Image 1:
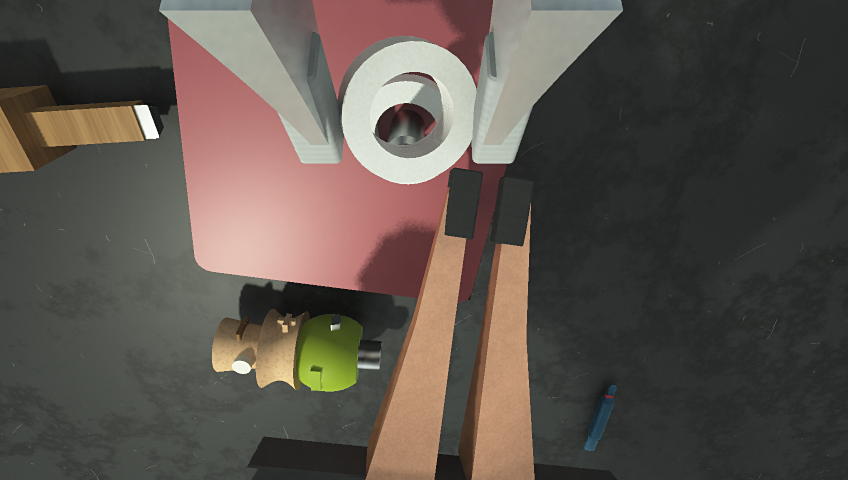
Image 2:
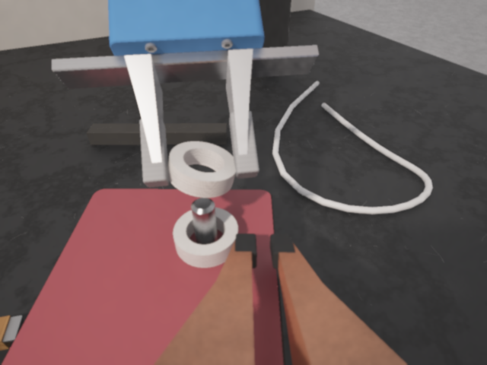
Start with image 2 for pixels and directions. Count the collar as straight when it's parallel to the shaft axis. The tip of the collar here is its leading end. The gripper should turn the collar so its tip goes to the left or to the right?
So the tip goes to the right.
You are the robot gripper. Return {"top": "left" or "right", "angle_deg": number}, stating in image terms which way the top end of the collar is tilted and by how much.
{"top": "right", "angle_deg": 15}
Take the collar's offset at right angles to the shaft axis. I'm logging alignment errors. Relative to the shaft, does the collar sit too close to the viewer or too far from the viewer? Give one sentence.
It sits too far from the viewer.
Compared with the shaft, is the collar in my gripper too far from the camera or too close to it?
It's too far from the camera.
